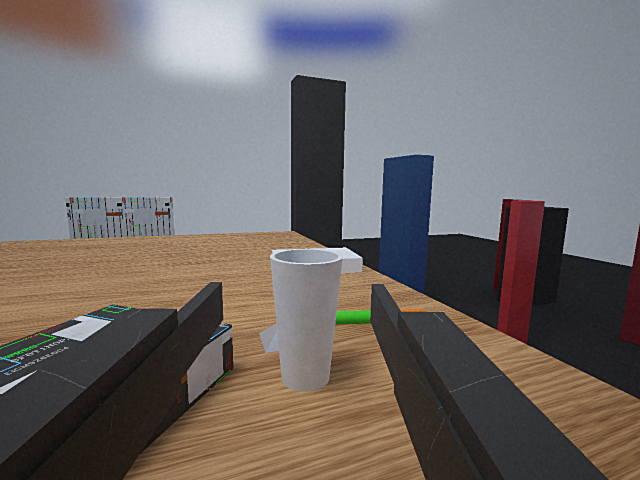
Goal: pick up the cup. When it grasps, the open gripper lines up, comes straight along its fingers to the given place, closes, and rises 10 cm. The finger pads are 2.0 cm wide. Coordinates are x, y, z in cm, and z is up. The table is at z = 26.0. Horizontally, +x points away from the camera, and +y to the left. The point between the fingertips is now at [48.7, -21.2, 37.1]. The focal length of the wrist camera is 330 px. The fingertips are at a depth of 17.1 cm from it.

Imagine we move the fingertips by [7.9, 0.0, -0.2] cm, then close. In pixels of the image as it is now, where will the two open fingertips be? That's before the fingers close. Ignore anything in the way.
[253, 266] and [354, 267]

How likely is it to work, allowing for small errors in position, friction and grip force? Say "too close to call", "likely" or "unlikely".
unlikely
